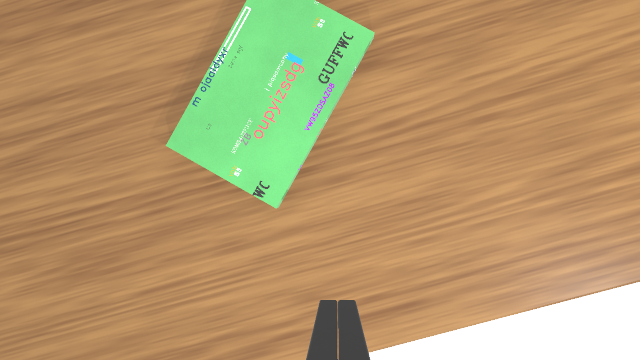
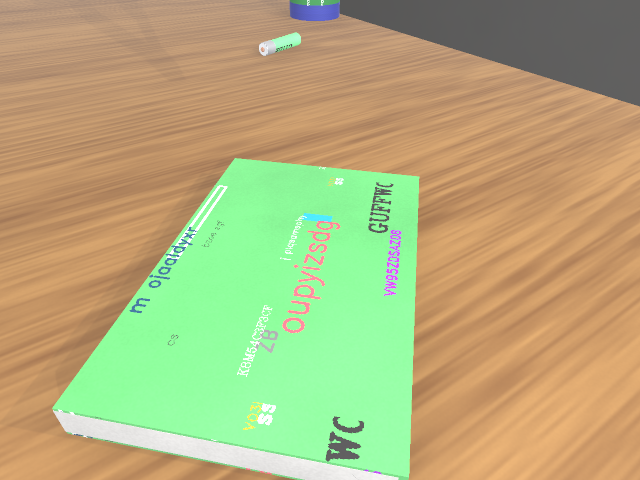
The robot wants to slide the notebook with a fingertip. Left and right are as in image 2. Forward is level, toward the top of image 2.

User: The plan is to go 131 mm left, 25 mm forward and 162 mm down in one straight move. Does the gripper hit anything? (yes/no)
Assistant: yes
